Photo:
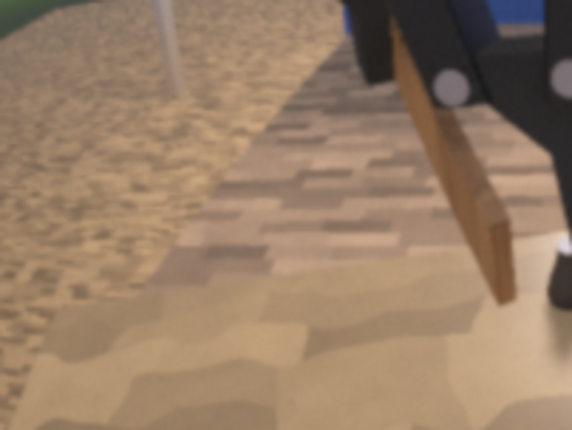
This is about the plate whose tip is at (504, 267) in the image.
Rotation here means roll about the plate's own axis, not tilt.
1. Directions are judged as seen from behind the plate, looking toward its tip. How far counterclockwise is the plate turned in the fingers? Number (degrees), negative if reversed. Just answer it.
-5
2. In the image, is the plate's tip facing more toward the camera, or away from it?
Toward
